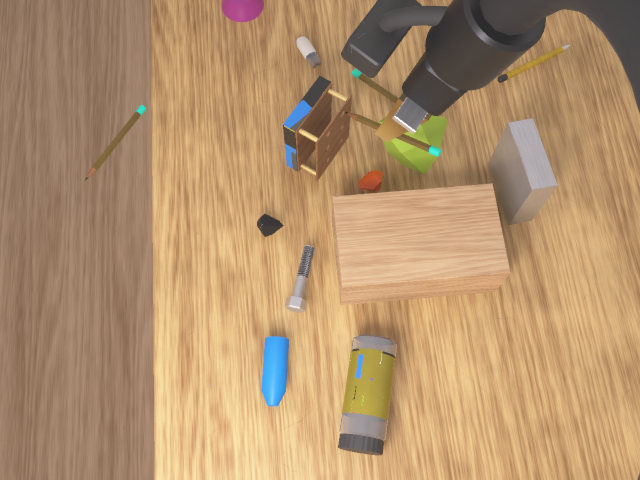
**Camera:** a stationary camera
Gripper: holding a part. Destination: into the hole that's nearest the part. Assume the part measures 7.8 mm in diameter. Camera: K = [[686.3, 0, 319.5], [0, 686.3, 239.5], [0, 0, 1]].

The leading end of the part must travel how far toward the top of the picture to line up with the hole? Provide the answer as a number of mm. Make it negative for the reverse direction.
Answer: -2.8
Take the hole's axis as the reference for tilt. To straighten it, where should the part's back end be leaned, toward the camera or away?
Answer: It should be leaned away from the camera.
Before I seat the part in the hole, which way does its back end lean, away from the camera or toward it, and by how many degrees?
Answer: Toward the camera, by 8 degrees.
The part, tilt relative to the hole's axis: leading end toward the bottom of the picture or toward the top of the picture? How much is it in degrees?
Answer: down, 5°
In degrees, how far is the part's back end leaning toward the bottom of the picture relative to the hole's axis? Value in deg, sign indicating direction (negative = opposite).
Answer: -5
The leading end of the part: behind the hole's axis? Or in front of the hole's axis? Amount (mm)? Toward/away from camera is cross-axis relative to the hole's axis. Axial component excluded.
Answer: Hard to tell from this view: somewhere between 2.0 mm in front and 15.0 mm behind. I'd look again from closer, or from another side.
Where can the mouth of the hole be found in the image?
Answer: (342, 114)
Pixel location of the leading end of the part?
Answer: (344, 112)
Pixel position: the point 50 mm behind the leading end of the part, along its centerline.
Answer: (387, 130)
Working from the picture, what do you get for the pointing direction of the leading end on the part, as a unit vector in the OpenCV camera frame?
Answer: [-0.84, -0.43, 0.34]
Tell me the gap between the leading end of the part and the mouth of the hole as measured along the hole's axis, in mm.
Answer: 0.2 mm
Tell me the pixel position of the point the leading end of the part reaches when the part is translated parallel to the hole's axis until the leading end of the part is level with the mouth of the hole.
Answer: (344, 111)
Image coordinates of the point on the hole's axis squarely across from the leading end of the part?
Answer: (342, 114)
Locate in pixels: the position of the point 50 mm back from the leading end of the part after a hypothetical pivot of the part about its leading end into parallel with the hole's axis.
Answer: (387, 135)
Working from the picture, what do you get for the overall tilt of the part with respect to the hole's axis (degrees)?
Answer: 9°
